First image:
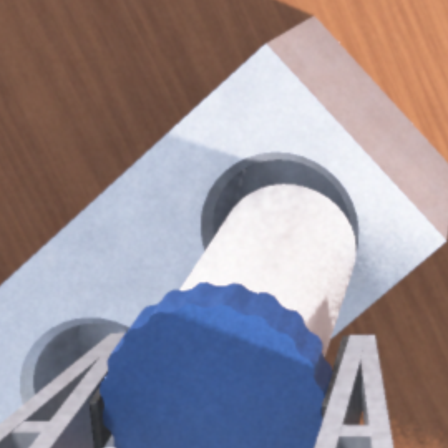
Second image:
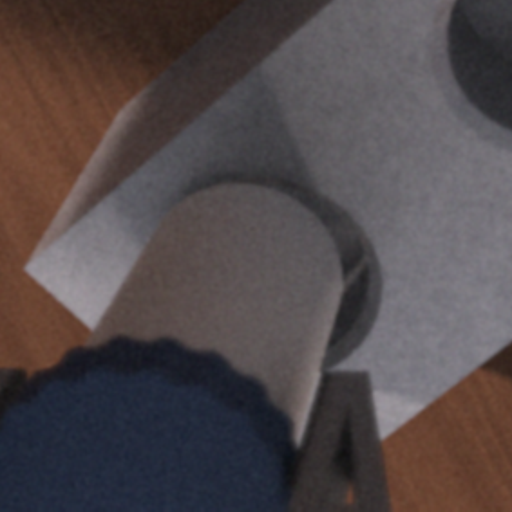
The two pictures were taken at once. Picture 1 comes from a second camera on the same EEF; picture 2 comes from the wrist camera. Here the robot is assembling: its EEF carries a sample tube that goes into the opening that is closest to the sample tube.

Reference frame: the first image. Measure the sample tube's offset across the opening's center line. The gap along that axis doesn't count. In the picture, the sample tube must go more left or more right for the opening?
More left
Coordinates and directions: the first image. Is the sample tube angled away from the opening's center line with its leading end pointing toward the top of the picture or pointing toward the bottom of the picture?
up
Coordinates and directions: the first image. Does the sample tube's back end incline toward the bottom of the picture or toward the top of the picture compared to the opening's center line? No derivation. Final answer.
down
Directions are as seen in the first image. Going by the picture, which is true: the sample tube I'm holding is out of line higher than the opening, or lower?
lower
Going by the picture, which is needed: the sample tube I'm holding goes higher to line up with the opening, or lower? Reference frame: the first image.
higher
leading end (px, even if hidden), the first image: (289, 246)
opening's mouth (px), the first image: (279, 230)
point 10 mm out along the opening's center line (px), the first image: (268, 245)
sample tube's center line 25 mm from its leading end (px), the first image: (263, 301)
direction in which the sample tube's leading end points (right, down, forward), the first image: [0.04, -0.27, 0.96]
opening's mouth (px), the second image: (266, 282)
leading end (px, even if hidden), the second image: (245, 273)
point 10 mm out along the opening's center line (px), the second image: (253, 320)
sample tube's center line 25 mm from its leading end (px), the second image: (206, 357)
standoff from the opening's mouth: 2 mm
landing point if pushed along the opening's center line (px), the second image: (247, 265)
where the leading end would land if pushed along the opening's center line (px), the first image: (291, 243)
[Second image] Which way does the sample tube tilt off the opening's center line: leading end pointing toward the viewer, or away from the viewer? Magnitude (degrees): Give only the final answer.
away, 5 degrees
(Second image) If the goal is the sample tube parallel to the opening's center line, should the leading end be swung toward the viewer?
yes
